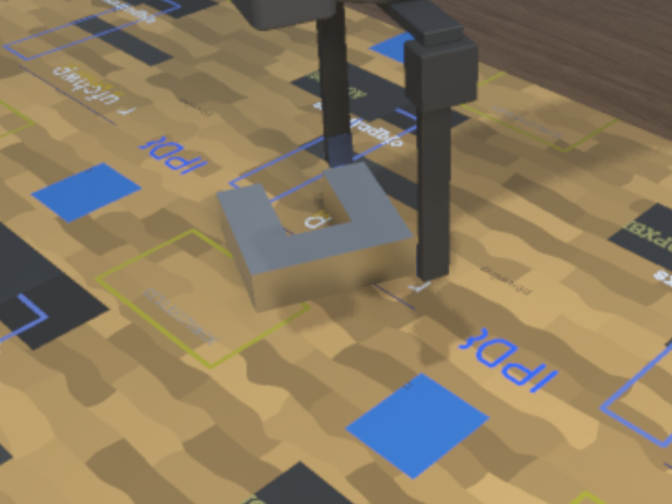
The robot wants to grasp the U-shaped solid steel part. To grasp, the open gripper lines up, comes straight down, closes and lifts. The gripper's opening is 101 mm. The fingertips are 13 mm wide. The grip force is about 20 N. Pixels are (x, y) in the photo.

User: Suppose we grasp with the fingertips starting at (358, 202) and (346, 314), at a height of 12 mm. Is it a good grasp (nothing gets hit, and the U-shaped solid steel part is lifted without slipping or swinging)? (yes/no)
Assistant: no
